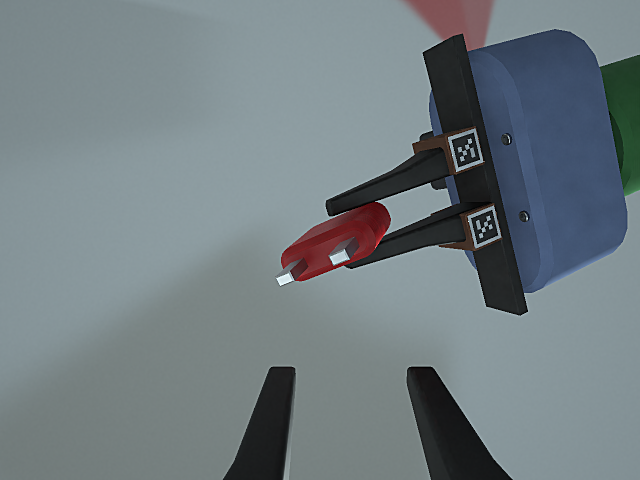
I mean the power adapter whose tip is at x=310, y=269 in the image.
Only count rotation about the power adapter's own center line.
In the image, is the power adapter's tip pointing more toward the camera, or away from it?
toward
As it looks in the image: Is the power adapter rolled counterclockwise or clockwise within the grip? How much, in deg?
9 deg counterclockwise
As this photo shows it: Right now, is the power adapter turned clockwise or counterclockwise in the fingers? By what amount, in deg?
9 deg counterclockwise
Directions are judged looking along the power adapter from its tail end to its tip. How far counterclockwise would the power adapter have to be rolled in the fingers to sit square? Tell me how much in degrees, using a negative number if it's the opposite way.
9
